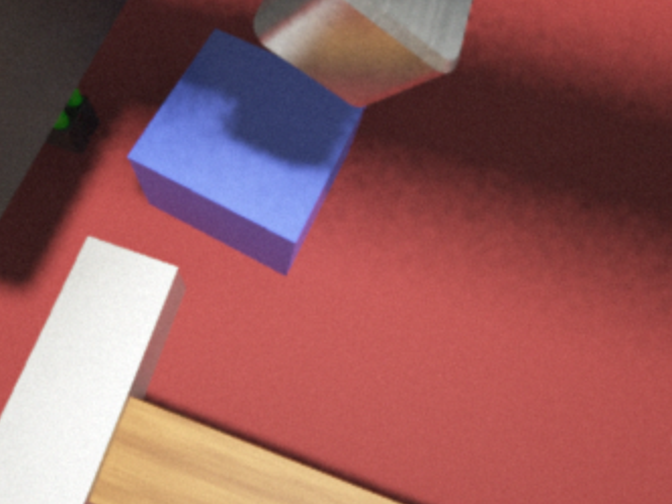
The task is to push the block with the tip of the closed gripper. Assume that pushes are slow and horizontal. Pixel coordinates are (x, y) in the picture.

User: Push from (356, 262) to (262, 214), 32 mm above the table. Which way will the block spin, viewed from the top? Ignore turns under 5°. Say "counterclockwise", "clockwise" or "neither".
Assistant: clockwise
